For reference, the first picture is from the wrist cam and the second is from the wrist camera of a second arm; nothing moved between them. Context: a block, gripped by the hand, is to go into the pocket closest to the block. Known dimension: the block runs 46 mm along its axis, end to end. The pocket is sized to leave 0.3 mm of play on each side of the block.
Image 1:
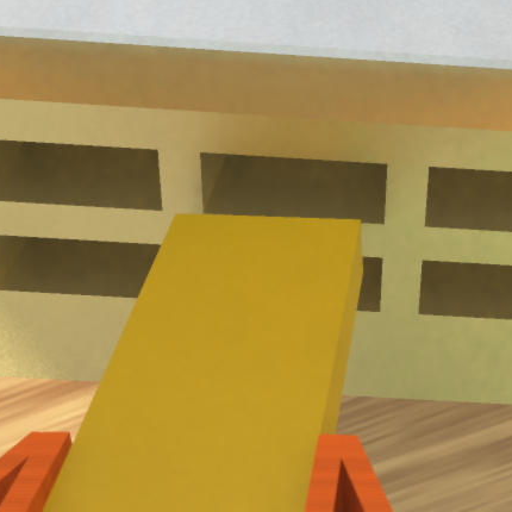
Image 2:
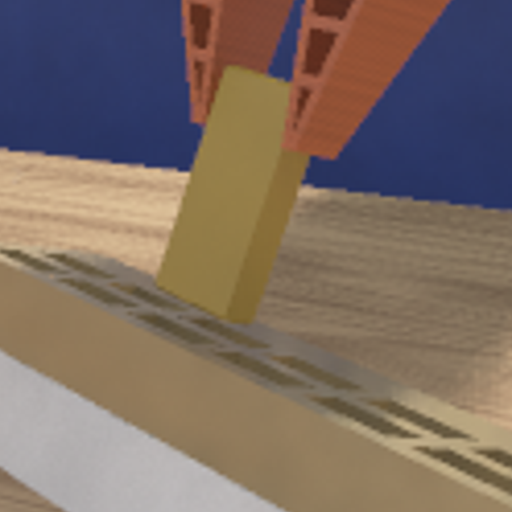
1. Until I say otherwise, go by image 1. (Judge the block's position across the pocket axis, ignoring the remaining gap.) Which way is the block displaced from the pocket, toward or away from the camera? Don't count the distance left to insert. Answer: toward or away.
away

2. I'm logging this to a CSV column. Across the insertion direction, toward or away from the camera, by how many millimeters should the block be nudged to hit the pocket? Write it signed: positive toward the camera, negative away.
4.4

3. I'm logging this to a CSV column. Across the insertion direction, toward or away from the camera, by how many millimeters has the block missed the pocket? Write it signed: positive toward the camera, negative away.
-4.4

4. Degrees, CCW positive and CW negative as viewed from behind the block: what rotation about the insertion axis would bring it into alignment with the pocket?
-3°

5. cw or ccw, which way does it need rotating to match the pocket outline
cw

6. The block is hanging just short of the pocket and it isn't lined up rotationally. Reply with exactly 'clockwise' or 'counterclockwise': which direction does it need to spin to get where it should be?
clockwise

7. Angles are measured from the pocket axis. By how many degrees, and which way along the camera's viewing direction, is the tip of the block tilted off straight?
5° toward the camera

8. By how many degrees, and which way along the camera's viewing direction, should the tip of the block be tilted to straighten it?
5° away from the camera

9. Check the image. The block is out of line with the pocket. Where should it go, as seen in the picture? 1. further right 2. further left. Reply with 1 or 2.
1
